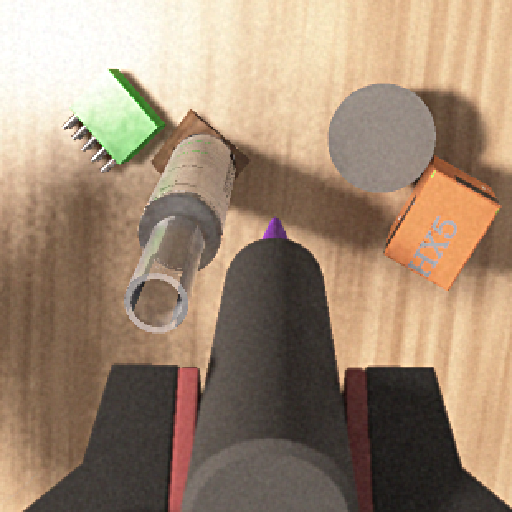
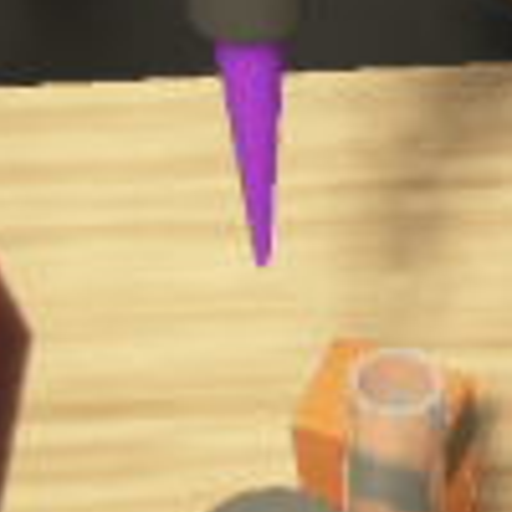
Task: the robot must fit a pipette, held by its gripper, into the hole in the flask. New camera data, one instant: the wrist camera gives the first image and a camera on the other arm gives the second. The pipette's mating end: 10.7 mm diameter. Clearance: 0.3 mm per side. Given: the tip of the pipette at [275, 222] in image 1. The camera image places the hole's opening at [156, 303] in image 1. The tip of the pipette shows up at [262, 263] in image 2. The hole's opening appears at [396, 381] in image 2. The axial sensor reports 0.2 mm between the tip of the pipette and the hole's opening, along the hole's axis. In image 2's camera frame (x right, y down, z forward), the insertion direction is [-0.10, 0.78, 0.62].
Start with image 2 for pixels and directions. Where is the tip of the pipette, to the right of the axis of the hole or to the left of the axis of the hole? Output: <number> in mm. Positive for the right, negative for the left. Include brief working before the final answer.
Leading end at [262, 263], hole at [396, 381]
Gap along the axis ≈ 0.2 mm
Pushed straight in, it lands at [262, 264]
Its miss has a component of 137.4 px to the left
Scale that way ≈ 6.8 px/mm
Offset = 137.4 / 6.8 = 20.2 mm
Answer: -20.2
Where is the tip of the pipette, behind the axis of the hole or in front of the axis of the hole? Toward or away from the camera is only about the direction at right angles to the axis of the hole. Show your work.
Image 2: leading end at [262, 263], hole at [396, 381]
Image 1: leading end at [275, 222], hole at [156, 303]
Let g be the gap along the axis, d the offset away from image 2's camera, and s the offset to the right in image 2
s ≈ -20.2 mm
In image 2 it looks 16.7 mm out along the axis: 0.72 g + 0.69 d + 0.03 s = 16.7
In image 1 it looks 18.3 mm across the axis (right is positive): 0.96 d + 0.28 s = 18.3
Solving: g = 0.1 mm, d = 25.0 mm
Answer: Behind
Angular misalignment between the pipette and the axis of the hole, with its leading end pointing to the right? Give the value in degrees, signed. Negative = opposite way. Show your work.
Leading end at [262, 263]
30 mm back along its center line: [253, 105]
If it were straight, that would be at [262, 104]
The difference has a component of 9.3 px to the left
At about 7.07 px/mm, that's 9.3 / 7.07 = 1.3 mm
Its rear end leans asin(1.3 / 30) = 2° that way, so its leading end points to the right
Answer: 2
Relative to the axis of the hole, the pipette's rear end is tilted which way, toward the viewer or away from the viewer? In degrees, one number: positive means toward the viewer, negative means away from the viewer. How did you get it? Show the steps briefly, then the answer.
If it were straight, the pipette would be seen about 49° from end-on
It's seen about 49° from end-on
Its rear end leans 49 - 49 = 0°
Answer: 0
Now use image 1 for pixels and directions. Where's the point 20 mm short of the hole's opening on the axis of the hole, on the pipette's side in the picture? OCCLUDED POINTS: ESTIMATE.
[144, 338]
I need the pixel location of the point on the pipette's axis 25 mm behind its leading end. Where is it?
[275, 252]
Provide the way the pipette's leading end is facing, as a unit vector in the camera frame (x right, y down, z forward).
[0.03, -0.35, 0.94]
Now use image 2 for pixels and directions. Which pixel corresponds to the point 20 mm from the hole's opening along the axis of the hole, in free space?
[402, 276]
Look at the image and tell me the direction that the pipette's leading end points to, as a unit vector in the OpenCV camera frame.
[-0.06, 0.77, 0.63]
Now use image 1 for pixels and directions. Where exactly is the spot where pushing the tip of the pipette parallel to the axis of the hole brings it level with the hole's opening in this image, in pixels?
[275, 222]
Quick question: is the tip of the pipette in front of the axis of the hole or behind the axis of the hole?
In front
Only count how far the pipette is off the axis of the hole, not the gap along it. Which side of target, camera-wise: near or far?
Near.
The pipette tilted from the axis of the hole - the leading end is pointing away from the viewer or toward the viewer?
Away
